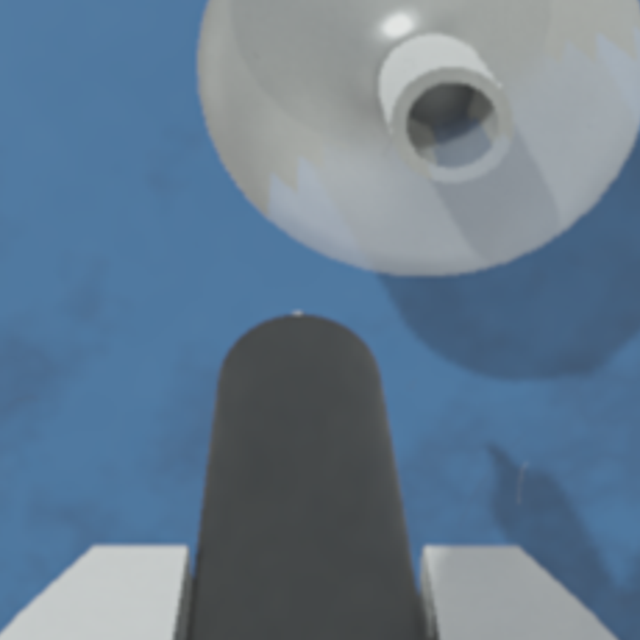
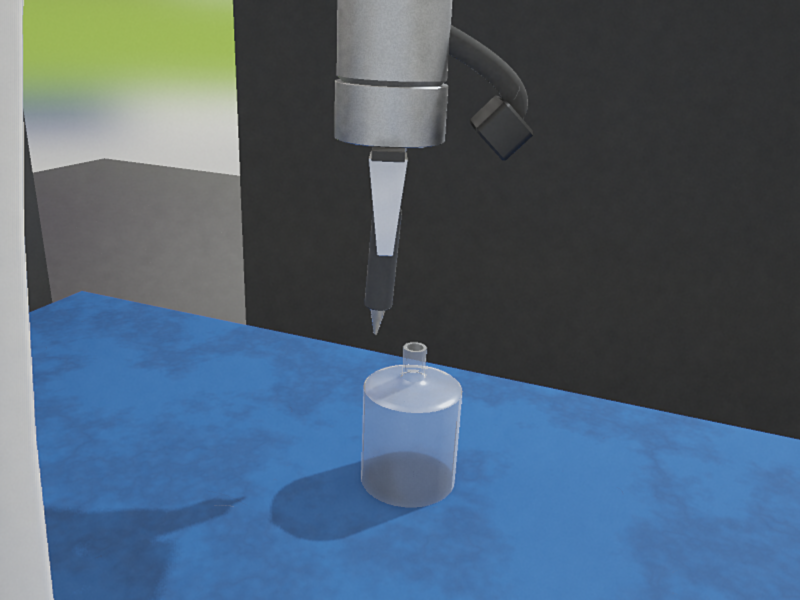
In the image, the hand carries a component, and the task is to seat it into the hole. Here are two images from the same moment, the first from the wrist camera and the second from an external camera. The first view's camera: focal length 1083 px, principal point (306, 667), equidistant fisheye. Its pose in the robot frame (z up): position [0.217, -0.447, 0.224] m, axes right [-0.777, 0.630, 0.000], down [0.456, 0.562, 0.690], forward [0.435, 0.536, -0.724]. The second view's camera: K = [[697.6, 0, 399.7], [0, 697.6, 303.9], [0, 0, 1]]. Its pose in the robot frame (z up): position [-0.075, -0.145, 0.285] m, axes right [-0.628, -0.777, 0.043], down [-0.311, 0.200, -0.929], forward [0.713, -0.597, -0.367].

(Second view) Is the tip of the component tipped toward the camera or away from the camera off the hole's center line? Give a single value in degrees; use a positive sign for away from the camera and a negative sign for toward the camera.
1
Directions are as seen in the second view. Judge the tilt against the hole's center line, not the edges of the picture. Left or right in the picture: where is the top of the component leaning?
Right
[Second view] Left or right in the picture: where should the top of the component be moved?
Left
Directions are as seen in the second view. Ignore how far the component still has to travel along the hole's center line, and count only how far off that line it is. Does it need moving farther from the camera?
No.
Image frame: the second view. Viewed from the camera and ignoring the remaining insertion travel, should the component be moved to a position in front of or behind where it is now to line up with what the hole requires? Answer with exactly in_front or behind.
in_front
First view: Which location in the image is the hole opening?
(452, 125)
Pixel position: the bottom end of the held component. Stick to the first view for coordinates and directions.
(298, 318)
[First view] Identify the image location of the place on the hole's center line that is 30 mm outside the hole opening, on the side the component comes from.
(491, 208)
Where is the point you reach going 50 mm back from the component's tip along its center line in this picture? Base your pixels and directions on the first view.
(302, 535)
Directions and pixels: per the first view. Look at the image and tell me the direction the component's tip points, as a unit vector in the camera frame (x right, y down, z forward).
[-0.01, -0.65, 0.76]
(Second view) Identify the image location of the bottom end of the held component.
(375, 333)
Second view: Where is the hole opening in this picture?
(415, 347)
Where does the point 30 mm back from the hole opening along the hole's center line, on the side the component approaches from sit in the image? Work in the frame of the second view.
(417, 303)
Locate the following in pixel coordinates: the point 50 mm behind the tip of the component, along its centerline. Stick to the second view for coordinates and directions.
(382, 261)
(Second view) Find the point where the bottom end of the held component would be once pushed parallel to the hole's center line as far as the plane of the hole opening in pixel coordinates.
(375, 334)
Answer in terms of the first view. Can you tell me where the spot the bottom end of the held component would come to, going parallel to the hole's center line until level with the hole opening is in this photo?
(298, 318)
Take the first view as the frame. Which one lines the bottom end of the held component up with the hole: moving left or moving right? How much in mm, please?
Right, 22.0 mm
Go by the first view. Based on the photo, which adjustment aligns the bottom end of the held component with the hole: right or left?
Right
